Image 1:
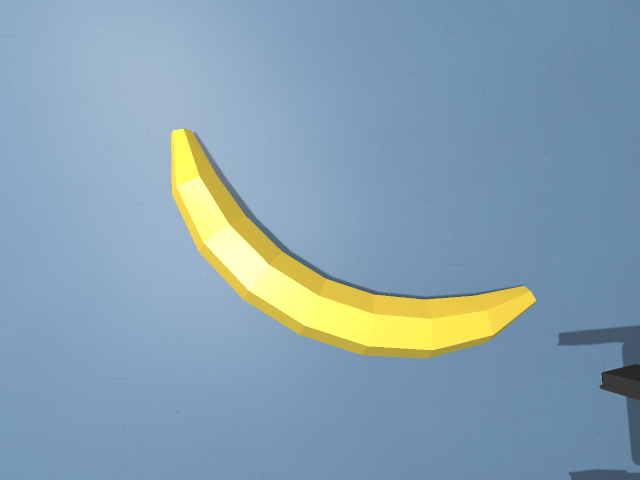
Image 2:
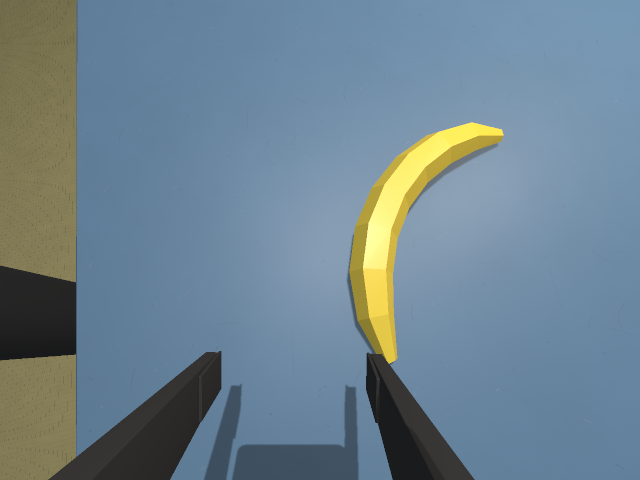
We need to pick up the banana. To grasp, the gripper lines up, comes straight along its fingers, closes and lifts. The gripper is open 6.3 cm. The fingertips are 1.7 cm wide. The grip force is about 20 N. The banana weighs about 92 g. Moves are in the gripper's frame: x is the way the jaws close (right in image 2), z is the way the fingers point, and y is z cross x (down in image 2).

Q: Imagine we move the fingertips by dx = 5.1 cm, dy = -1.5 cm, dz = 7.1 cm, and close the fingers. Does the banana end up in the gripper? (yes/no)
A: yes

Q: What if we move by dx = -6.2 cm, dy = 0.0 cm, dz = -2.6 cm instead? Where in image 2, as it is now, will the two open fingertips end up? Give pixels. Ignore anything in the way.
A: [21, 402] and [201, 404]

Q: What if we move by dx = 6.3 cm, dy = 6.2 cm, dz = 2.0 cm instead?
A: [357, 470] and [480, 471]

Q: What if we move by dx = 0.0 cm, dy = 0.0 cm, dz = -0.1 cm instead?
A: [221, 371] and [366, 372]

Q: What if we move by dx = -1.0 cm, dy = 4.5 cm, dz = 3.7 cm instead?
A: [224, 417] and [336, 418]
